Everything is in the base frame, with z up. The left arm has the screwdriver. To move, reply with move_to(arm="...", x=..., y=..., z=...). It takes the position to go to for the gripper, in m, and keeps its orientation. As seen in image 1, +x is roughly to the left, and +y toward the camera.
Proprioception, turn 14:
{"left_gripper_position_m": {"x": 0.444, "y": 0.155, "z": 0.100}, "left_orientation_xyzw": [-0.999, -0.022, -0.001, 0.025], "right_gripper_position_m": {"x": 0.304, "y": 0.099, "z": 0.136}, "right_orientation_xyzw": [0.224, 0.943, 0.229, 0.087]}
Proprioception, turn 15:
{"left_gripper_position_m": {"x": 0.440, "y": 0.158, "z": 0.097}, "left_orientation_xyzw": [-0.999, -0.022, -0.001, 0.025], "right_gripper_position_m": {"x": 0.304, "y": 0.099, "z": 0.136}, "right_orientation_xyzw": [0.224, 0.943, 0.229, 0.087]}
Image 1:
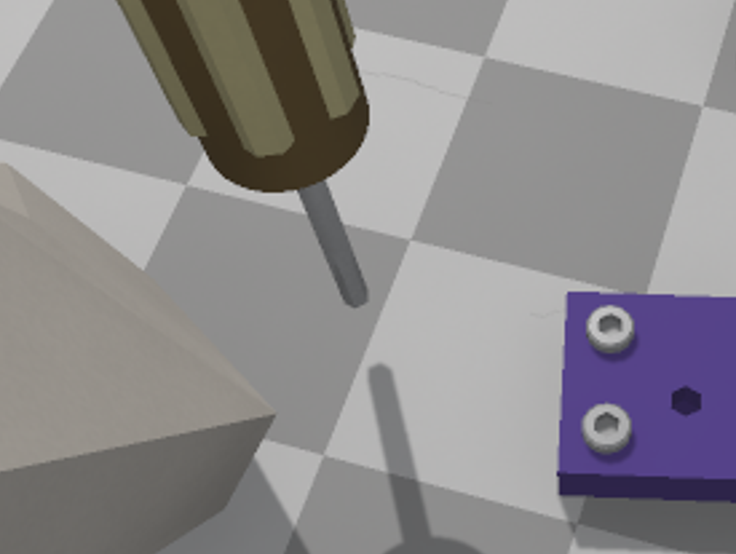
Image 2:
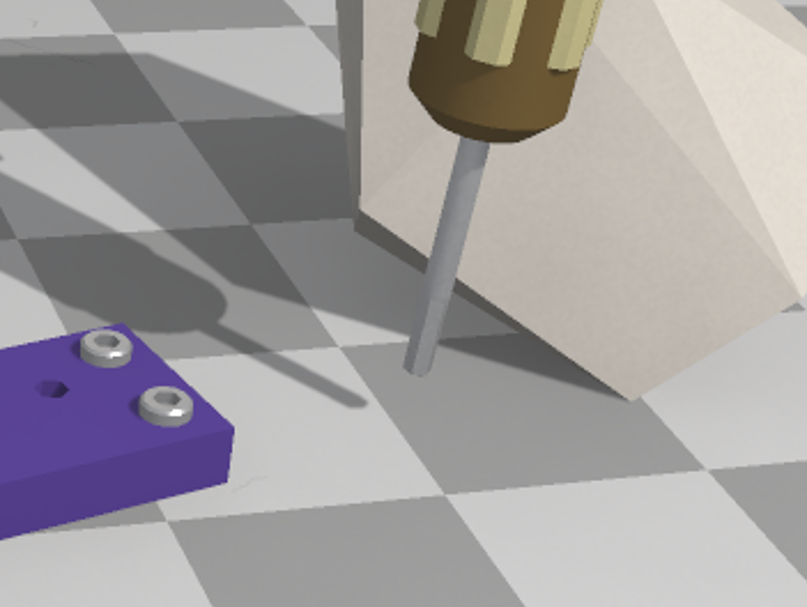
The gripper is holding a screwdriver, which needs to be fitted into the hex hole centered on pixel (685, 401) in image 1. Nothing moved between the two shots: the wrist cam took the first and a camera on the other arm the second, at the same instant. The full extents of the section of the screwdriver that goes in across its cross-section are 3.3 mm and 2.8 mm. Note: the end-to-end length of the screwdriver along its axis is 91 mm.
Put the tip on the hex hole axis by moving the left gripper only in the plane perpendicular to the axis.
move_to(arm="left", x=0.399, y=0.170, z=0.097)
